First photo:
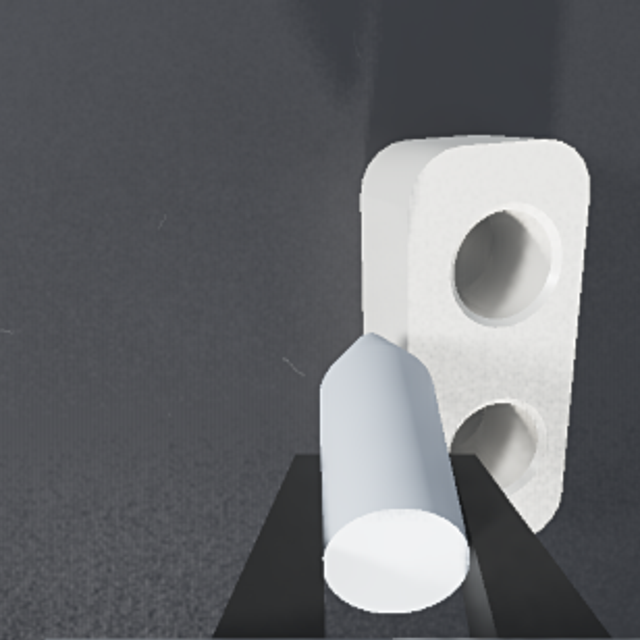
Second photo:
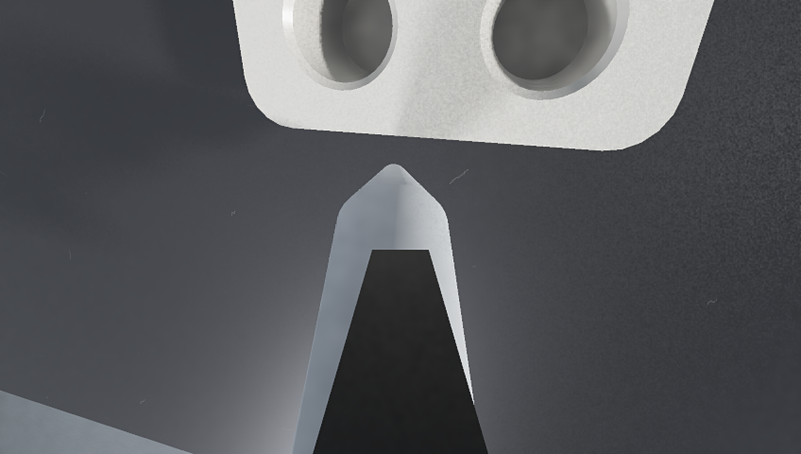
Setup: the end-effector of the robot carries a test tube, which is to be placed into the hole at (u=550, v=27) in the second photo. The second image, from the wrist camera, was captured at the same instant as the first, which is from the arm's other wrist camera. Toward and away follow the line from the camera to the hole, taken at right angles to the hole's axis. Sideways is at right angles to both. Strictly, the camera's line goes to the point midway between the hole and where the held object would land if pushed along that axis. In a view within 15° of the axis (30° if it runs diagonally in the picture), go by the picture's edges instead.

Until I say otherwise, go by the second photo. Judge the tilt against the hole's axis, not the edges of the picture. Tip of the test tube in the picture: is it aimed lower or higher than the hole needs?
higher

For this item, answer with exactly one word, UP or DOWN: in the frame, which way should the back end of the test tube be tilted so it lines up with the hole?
UP

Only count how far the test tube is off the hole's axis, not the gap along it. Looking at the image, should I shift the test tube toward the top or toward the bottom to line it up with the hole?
Shift it toward the top of the image.

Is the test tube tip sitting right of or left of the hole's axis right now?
left

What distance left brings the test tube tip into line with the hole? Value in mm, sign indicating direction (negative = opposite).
-30

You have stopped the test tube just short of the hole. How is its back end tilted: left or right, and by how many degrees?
Right, 14°

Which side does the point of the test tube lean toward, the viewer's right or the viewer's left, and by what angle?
The viewer's left, 14°
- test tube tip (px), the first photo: (370, 344)
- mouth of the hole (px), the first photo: (496, 451)
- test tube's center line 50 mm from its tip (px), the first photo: (388, 498)
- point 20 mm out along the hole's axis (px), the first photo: (540, 485)
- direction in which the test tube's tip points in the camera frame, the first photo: [0.01, -0.64, 0.76]
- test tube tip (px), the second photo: (393, 174)
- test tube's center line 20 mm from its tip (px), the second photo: (392, 230)
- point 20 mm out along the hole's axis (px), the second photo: (565, 21)
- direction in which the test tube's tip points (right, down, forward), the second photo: [0.00, -0.66, 0.75]
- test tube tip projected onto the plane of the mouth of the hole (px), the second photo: (394, 172)
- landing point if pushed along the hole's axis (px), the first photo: (369, 343)

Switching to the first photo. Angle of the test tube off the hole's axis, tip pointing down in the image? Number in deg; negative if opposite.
-21

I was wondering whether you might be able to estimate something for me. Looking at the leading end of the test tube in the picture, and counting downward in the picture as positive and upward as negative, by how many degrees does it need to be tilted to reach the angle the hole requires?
+21°
